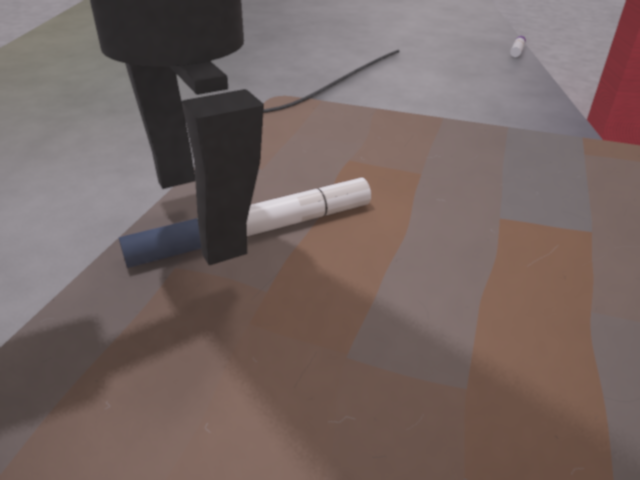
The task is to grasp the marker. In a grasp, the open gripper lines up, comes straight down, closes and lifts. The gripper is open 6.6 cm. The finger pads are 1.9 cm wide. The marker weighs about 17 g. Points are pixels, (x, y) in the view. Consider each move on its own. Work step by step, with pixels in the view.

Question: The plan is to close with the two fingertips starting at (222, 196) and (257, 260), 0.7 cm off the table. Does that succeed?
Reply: Way in: clear.
The fingers overlap it by 1.0 cm from their tips.
Width at the pads: 1.6 cm
Once gripped, the pads press on it head-on.
Weight: about 17 g
Center of mass: (253, 219), 0.9 cm horizontally from the middle of where it's gripped
The pads can hold that.
Answer: Yes.

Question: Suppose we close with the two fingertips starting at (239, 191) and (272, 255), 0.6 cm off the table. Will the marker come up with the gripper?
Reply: Way in: clear.
The fingers overlap it by 1.0 cm from their tips.
Width at the pads: 1.6 cm
Once gripped, the pads press on it head-on.
Weight: about 17 g
Center of mass: (253, 219), 0.1 cm horizontally from the middle of where it's gripped
The pads can hold that.
Answer: Yes
